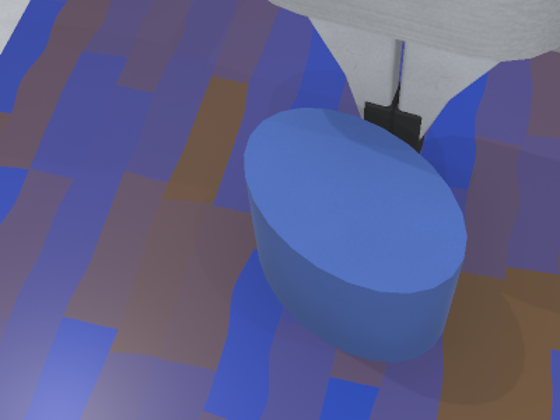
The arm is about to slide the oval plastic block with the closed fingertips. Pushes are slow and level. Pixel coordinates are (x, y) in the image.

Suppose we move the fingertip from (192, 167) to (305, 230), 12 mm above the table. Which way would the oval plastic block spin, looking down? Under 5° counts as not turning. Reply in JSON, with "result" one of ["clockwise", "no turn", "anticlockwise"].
{"result": "no turn"}
